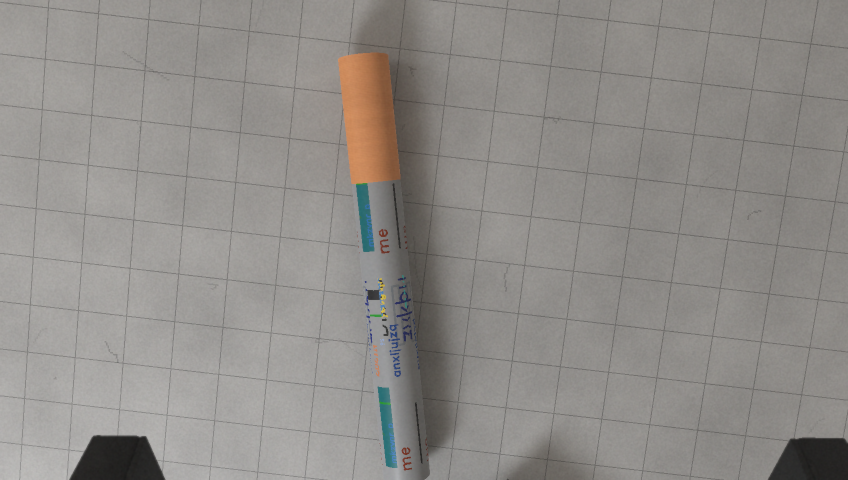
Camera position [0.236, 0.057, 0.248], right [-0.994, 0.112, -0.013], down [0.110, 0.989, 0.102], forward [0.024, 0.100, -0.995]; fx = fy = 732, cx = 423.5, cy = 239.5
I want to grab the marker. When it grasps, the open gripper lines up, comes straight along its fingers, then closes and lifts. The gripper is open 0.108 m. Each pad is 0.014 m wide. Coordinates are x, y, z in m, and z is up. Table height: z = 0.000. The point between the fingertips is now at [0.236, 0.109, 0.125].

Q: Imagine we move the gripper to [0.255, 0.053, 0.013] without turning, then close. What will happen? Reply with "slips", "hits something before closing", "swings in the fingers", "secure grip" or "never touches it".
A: secure grip

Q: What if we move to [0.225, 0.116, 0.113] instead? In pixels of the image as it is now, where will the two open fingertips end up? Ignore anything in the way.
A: [243, 463] and [809, 466]

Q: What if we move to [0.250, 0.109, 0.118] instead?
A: [95, 451] and [683, 453]

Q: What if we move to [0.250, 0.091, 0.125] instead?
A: [63, 370] and [690, 372]

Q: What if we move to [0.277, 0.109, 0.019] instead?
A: [153, 339] and [491, 340]

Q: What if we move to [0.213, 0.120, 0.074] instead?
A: [332, 412] and [776, 413]

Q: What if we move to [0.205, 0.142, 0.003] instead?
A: [394, 401] and [709, 401]

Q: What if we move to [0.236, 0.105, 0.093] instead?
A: [210, 384] and [708, 386]
